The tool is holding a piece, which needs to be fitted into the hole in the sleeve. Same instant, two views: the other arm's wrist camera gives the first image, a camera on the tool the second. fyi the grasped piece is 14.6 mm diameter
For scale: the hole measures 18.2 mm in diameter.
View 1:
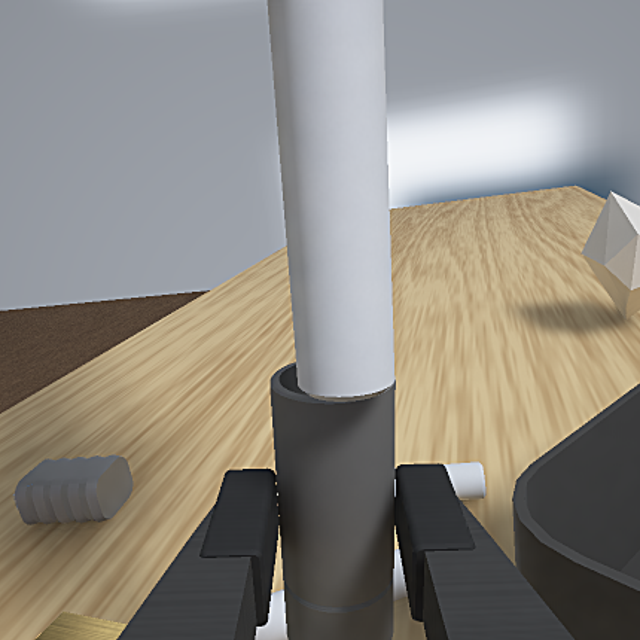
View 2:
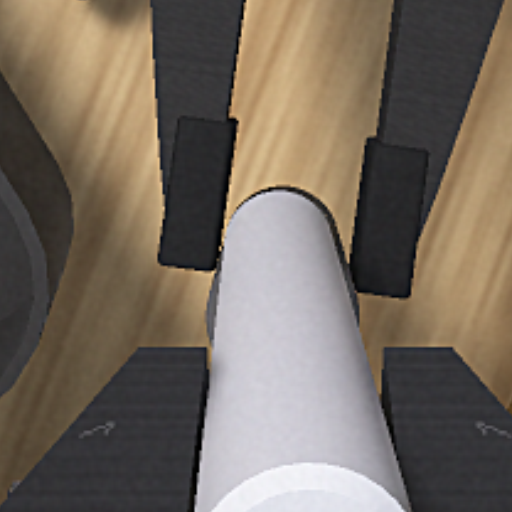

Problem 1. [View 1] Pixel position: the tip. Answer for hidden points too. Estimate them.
[346, 387]
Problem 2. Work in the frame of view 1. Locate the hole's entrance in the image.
[332, 376]
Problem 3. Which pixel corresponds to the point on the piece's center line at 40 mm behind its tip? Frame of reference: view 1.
[330, 101]
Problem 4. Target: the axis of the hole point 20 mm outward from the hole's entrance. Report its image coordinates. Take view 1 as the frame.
[328, 258]
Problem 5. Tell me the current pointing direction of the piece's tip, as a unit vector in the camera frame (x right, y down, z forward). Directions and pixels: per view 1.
[0.06, 0.96, 0.27]
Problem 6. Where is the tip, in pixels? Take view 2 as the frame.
[278, 242]
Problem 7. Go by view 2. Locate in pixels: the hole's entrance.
[282, 316]
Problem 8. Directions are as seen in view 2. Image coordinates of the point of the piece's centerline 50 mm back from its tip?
[290, 378]
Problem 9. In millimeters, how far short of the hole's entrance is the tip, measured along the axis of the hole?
2 mm
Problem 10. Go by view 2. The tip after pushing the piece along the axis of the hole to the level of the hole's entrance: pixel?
[278, 239]
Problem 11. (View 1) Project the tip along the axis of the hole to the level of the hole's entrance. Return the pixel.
[346, 400]
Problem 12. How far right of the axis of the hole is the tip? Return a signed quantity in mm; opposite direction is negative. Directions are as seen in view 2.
-1
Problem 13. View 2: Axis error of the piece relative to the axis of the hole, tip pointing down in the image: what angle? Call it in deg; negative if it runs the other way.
-3.4
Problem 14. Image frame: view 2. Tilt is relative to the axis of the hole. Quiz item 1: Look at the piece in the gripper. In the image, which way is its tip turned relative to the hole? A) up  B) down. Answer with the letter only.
A
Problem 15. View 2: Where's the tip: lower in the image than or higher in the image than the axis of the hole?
Higher
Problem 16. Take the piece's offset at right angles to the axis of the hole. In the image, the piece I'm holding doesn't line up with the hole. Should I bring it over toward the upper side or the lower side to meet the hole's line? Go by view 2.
lower
